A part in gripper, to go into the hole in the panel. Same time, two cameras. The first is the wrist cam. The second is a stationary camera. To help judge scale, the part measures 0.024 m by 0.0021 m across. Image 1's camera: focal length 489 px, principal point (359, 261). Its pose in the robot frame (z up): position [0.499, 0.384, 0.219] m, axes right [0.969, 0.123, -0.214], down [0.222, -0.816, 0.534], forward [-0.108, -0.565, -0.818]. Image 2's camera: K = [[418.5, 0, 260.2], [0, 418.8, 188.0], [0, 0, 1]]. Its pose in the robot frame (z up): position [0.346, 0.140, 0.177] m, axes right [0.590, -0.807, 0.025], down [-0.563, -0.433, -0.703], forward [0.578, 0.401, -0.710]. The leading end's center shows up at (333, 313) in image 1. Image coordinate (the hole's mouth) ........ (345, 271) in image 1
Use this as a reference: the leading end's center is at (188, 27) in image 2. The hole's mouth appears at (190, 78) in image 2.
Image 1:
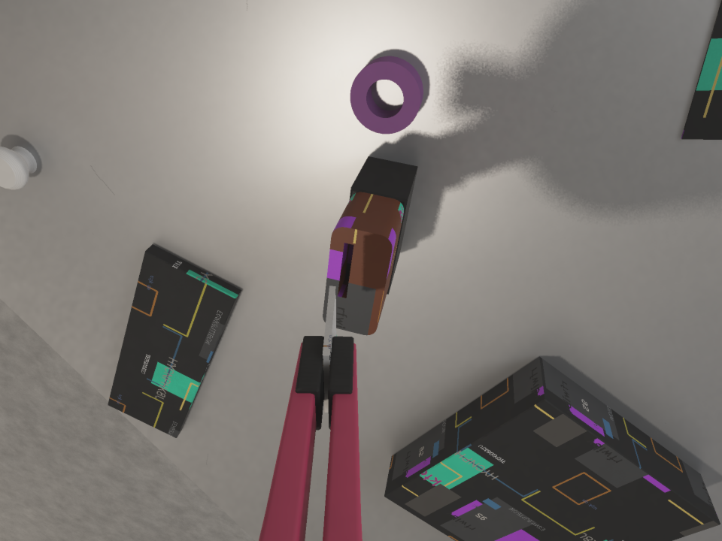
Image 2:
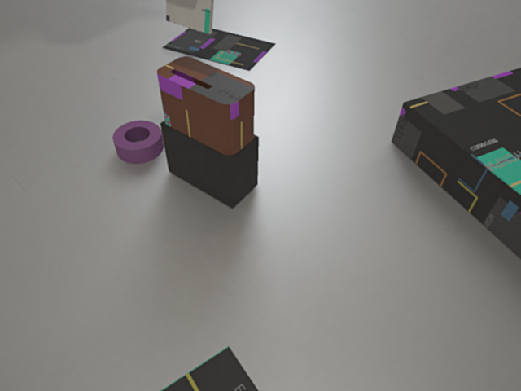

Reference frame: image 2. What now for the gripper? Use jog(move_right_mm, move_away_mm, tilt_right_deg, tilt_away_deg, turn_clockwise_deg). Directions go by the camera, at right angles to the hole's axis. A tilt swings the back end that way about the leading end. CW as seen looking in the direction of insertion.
jog(-1.4, -1.2, -8, -9, 6)
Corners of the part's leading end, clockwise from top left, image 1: (329, 285), (335, 285), (336, 339), (330, 339)
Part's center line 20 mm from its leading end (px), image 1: (329, 355)
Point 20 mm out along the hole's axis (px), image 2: (186, 39)
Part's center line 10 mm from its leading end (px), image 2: (189, 3)
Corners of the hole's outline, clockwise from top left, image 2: (169, 72), (174, 69), (213, 86), (208, 89)
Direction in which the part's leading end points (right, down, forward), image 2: [-0.13, 0.81, 0.57]
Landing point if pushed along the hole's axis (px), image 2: (193, 77)
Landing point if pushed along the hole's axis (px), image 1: (350, 272)
